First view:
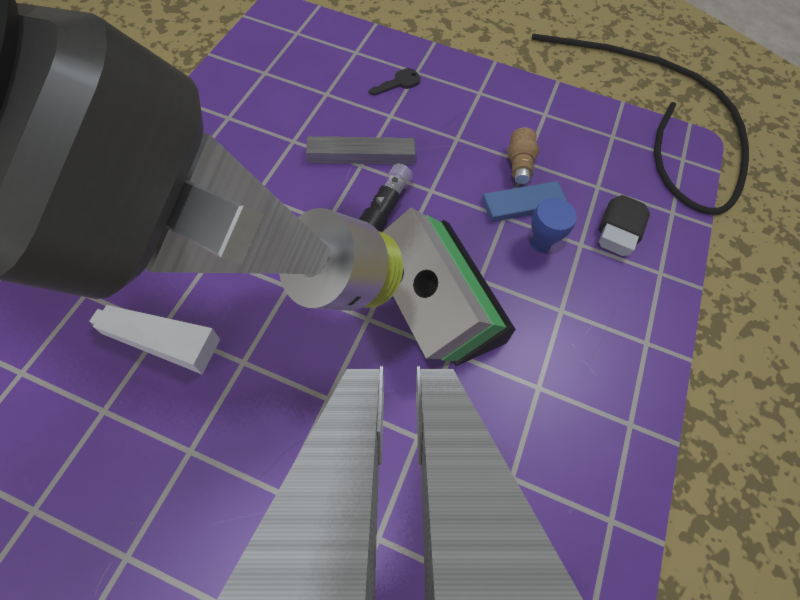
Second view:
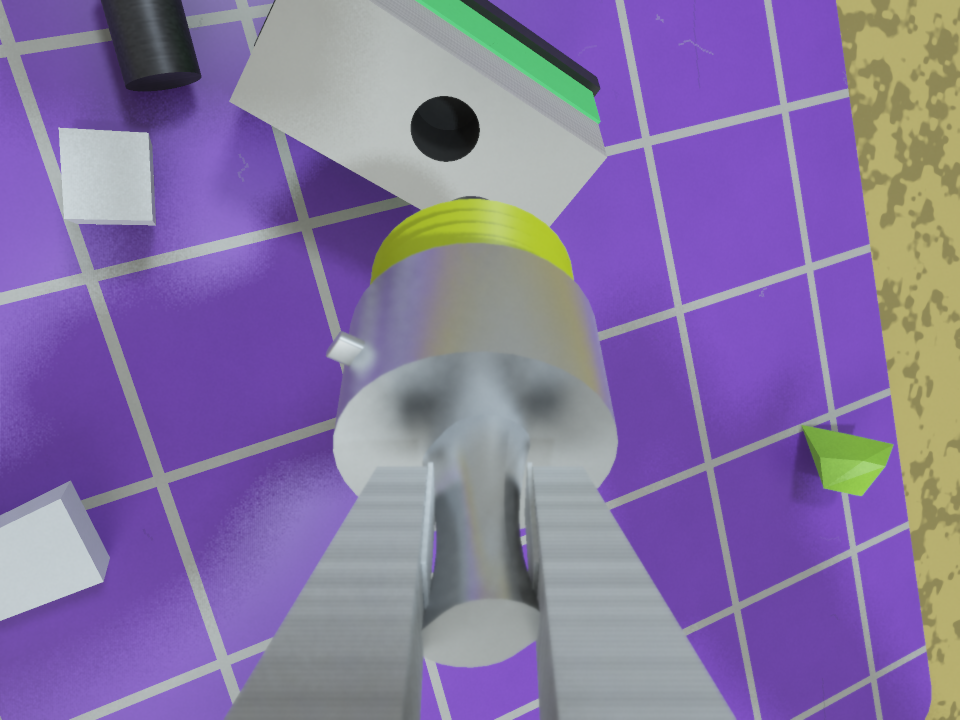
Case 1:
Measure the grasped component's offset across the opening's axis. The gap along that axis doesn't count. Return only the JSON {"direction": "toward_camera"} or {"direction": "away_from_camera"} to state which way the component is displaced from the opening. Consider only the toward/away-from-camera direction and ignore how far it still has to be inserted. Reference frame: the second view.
{"direction": "toward_camera"}
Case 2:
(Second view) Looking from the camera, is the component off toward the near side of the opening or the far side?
Near side
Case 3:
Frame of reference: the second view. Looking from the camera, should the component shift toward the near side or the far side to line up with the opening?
Far side
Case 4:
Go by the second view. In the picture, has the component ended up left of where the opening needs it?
No
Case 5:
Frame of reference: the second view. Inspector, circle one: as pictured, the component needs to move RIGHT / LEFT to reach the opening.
Left
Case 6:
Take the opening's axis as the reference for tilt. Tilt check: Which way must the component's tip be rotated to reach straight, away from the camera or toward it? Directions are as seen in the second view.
The tip must be rotated 3° away from the camera.
